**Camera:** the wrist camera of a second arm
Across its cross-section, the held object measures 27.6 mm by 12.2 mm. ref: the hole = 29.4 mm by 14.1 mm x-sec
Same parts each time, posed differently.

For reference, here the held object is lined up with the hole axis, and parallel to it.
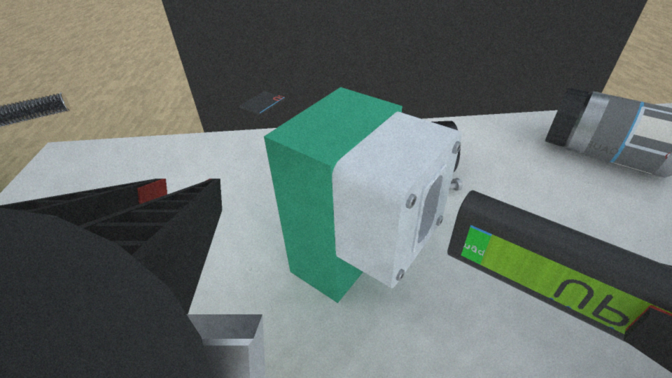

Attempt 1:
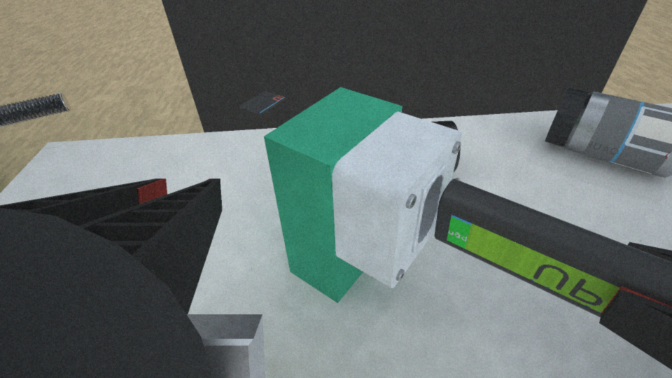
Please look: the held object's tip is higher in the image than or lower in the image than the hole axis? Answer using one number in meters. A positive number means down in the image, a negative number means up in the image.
-0.002

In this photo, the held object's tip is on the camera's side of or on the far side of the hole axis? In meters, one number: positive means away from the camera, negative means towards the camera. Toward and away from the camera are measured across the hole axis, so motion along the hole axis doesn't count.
+0.001

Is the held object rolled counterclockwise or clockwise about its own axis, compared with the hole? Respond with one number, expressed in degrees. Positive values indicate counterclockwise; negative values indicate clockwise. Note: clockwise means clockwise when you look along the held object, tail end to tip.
+9.5

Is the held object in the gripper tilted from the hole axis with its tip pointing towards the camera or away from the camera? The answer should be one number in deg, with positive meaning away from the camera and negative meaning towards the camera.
0.0
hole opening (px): (429, 210)
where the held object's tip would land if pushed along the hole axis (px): (432, 205)
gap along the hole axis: 0.004 m

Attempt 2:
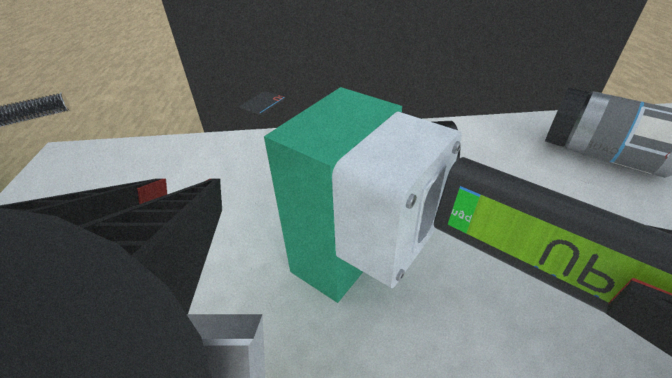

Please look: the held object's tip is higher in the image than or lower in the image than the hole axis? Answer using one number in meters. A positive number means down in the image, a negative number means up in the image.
-0.008

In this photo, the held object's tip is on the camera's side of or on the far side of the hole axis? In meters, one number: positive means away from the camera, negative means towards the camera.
-0.003

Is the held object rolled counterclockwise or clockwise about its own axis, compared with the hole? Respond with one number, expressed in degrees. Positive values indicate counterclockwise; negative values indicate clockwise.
-12.5

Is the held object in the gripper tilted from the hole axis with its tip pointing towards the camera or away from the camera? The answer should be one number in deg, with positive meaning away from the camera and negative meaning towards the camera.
+2.6
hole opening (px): (429, 210)
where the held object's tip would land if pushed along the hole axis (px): (437, 189)
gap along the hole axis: 0.004 m

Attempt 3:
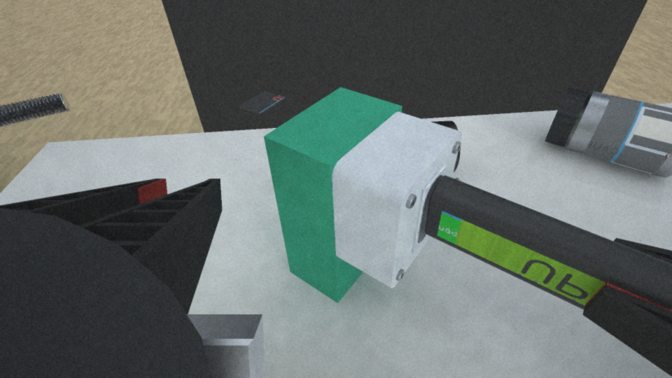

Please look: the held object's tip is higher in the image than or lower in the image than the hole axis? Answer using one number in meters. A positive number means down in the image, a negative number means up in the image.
-0.002

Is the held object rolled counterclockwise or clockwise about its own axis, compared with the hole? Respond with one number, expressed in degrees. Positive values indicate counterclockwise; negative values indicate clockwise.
+9.9

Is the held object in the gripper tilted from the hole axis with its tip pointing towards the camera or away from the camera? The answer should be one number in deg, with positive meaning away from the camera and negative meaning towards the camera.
-2.0
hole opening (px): (429, 210)
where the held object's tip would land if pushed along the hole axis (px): (432, 204)
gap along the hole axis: 0.001 m

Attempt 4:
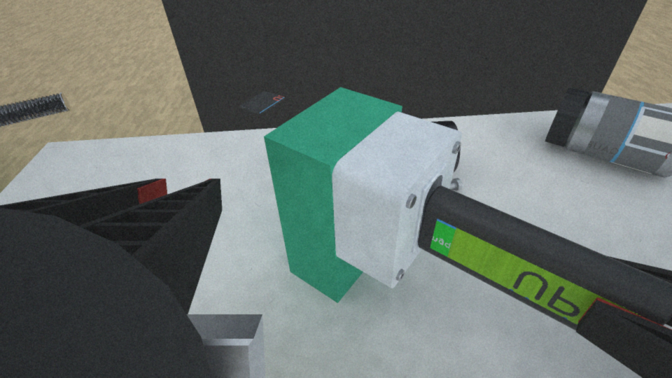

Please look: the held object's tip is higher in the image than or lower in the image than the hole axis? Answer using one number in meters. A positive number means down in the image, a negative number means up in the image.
+0.002

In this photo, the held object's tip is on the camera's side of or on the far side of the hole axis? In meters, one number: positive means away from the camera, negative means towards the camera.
+0.001

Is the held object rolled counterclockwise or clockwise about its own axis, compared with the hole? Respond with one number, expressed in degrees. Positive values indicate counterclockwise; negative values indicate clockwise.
0.0

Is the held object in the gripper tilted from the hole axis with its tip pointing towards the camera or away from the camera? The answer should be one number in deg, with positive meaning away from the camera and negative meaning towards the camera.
+0.1
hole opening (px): (429, 210)
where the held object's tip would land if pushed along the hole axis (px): (427, 216)
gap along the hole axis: 0.000 m
